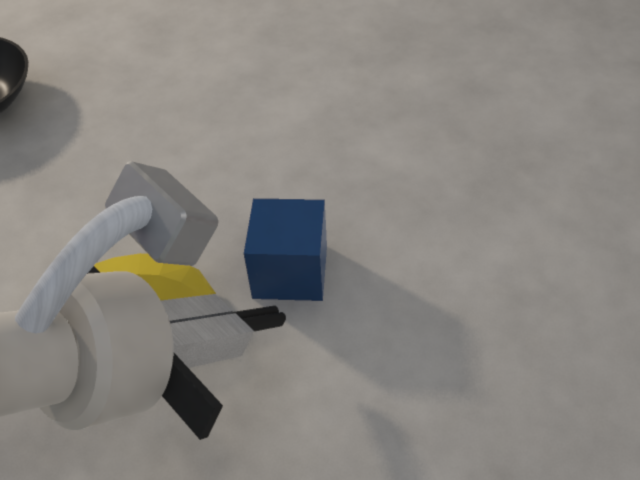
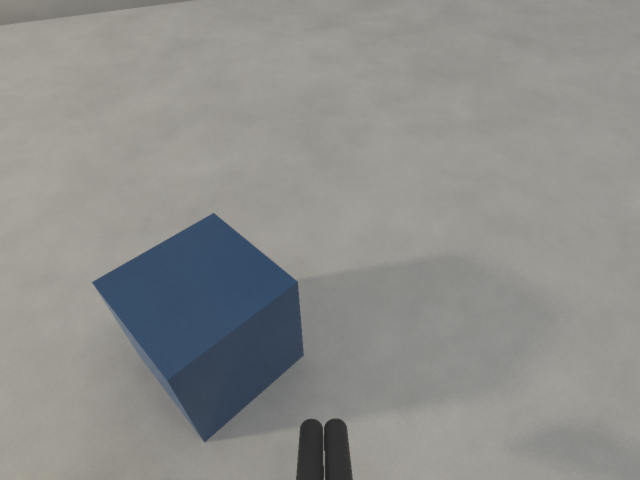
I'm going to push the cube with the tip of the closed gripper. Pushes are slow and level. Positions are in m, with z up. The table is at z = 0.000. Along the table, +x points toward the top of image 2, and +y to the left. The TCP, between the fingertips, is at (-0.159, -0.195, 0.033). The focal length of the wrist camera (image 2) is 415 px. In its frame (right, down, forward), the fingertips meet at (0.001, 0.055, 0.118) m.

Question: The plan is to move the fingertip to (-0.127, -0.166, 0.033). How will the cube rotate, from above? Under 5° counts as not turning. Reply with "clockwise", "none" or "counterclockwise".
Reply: none
